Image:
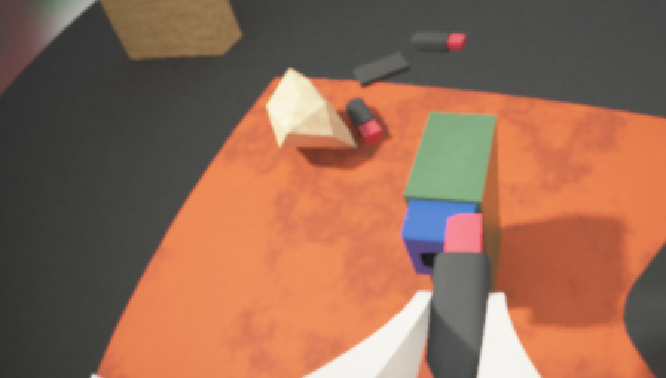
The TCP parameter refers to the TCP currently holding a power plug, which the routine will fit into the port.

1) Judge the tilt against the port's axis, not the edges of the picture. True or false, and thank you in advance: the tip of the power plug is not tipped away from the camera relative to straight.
False
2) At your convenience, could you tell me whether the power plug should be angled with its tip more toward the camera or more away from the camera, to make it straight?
Toward
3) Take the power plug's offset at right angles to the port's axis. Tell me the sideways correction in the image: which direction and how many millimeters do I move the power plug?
Left, 8.8 mm
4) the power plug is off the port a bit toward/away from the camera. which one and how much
toward, 41.5 mm
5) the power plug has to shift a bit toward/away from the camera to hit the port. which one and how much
away, 41.5 mm
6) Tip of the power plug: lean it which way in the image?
Right
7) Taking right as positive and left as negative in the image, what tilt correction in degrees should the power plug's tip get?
5°
